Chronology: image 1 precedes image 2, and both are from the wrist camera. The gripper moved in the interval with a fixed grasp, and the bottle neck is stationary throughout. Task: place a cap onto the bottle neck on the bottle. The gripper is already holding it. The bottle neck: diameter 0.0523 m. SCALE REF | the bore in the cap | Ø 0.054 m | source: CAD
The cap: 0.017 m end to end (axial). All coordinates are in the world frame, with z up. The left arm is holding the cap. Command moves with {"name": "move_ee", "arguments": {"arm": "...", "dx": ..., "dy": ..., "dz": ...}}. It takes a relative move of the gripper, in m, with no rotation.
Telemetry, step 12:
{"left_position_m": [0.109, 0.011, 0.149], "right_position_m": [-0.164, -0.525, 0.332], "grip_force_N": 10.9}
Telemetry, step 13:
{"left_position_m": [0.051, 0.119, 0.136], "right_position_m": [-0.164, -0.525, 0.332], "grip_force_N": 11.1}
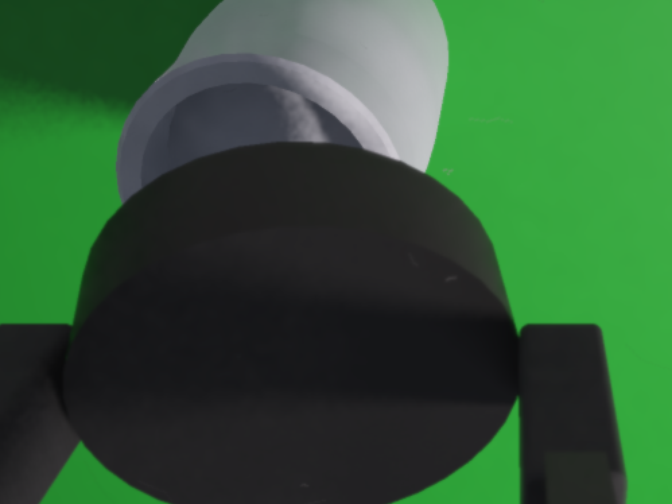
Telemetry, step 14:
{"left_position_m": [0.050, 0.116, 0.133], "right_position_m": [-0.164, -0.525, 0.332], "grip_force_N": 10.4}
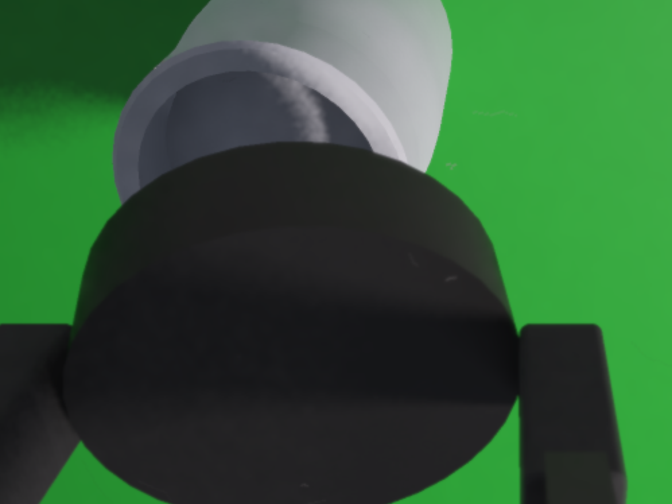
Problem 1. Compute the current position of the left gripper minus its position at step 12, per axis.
[-0.059, 0.105, -0.016]

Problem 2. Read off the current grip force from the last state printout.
10.4 N

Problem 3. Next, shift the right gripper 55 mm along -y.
{"name": "move_ee", "arguments": {"arm": "right", "dx": 0.000, "dy": -0.055, "dz": 0.000}}
